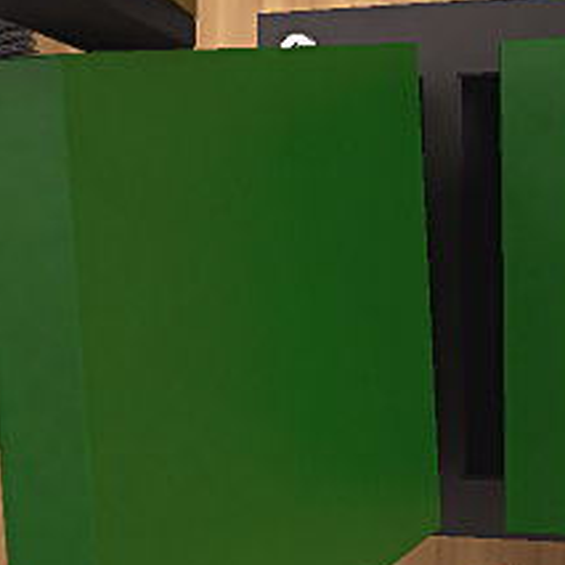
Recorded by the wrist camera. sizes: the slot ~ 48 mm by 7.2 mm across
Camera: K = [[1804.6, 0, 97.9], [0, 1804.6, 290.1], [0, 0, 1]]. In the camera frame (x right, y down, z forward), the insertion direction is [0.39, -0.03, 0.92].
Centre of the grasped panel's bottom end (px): (396, 288)
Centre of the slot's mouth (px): (492, 277)
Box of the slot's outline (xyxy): [460, 74, 525, 477]
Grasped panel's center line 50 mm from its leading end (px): (171, 375)
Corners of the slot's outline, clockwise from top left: (460, 77), (521, 74), (525, 477), (464, 475)
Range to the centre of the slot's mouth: 22.1 cm
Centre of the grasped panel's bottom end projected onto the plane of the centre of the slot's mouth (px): (482, 276)
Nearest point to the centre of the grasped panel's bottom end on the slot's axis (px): (408, 288)

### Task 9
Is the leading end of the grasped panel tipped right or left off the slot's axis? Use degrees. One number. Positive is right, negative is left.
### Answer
5

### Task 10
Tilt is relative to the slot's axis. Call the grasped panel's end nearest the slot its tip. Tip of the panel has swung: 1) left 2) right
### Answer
2

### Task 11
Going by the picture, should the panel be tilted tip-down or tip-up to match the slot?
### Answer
tip-down

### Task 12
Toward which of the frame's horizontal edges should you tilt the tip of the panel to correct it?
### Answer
Toward the bottom edge

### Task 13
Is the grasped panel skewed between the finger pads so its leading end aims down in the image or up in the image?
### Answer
Up

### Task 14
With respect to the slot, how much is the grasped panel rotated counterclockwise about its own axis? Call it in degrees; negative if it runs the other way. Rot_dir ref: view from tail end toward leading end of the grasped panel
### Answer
1
